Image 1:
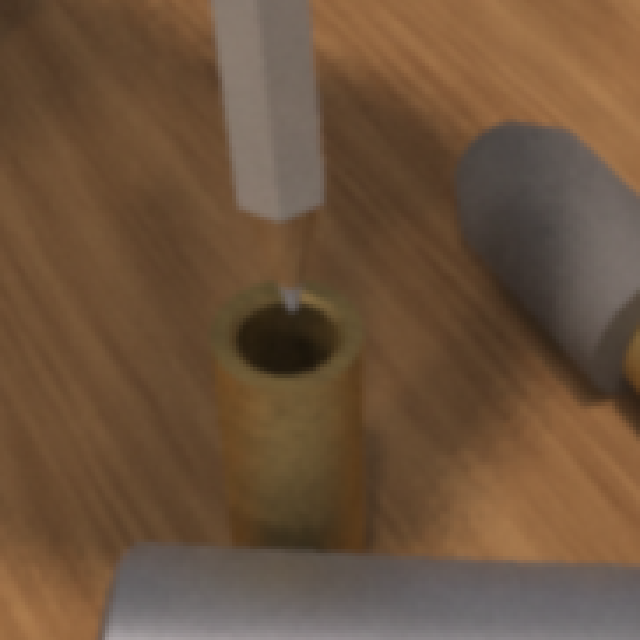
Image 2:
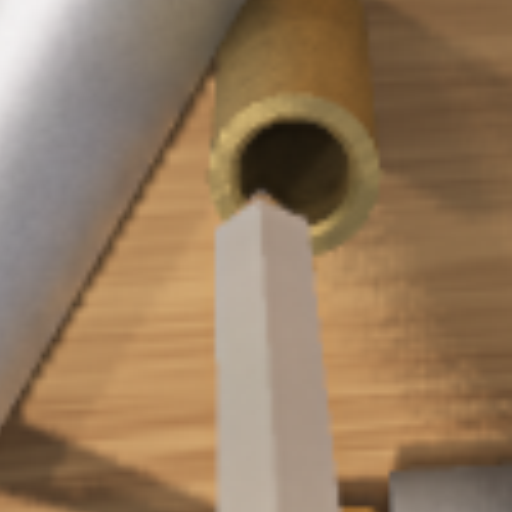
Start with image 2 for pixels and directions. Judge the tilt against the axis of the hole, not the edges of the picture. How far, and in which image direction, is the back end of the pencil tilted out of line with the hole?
1.5° to the right
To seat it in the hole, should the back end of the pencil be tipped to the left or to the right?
left
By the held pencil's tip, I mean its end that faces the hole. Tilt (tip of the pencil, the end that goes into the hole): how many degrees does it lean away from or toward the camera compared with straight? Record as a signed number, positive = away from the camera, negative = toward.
1.8°
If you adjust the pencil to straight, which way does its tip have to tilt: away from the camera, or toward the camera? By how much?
Toward the camera, 1.8 degrees
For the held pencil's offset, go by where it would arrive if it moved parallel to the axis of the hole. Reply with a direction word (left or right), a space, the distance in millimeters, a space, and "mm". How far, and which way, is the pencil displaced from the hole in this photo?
left 2.6 mm
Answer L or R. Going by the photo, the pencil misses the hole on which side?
L
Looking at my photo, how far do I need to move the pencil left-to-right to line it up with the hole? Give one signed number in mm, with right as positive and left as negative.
+2.6 mm
